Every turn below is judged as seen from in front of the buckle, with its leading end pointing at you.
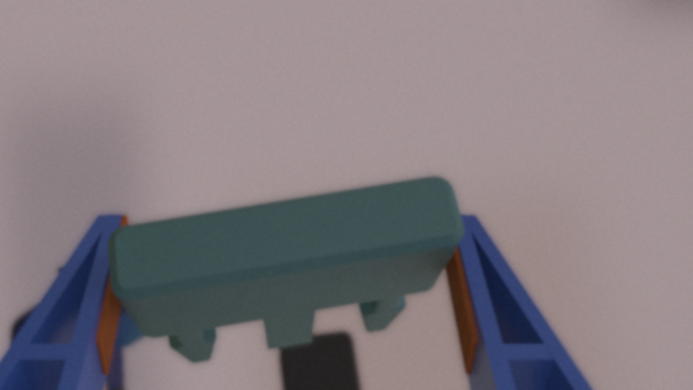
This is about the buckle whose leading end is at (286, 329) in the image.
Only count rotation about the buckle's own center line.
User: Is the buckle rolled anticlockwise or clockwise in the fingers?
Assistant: Clockwise

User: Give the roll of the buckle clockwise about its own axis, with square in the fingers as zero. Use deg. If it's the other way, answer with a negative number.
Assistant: 10
